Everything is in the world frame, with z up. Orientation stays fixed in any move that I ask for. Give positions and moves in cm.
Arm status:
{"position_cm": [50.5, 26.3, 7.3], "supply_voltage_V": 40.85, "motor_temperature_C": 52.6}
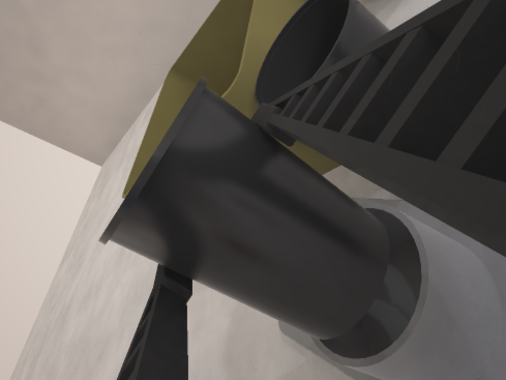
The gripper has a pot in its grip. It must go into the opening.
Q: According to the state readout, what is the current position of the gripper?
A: [50.5, 26.3, 7.3]
